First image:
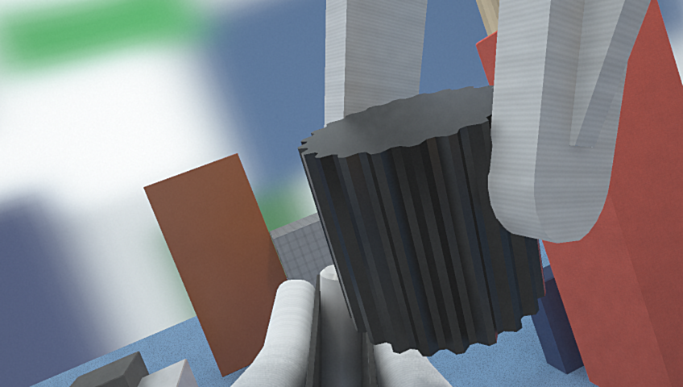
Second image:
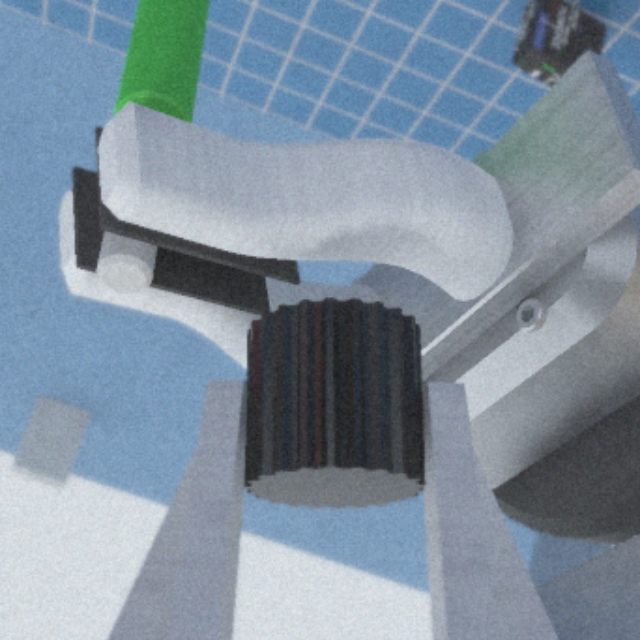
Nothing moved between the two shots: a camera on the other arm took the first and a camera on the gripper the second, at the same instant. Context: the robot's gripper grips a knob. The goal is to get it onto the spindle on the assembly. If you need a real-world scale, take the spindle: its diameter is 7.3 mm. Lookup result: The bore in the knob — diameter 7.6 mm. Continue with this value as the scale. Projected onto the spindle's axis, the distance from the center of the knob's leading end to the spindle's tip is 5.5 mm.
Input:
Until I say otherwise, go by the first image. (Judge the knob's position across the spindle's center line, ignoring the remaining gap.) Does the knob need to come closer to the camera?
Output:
No.
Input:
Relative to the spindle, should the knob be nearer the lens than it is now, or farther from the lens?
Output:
Farther
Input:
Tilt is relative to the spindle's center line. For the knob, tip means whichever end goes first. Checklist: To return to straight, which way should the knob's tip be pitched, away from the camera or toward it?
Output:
The tip should be pitched 13° toward the camera.
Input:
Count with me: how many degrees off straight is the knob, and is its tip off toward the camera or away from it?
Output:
13 degrees, away from the camera.
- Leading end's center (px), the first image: (441, 289)
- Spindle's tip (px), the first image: (341, 269)
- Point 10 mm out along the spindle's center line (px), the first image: (341, 211)
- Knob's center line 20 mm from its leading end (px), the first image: (404, 123)
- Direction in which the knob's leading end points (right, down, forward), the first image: [0.26, 0.91, 0.33]
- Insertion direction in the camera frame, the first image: [0.00, 0.99, 0.14]
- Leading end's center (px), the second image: (333, 332)
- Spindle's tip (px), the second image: (123, 278)
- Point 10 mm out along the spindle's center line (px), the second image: (113, 336)
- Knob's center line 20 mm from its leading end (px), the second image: (334, 484)
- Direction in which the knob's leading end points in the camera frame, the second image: [0.01, -0.95, 0.31]
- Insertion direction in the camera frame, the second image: [0.05, -0.80, 0.60]
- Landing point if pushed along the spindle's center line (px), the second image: (333, 301)
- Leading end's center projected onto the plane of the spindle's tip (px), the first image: (440, 334)
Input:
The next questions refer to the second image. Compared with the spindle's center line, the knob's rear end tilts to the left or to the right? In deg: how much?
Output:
Right, 4 deg
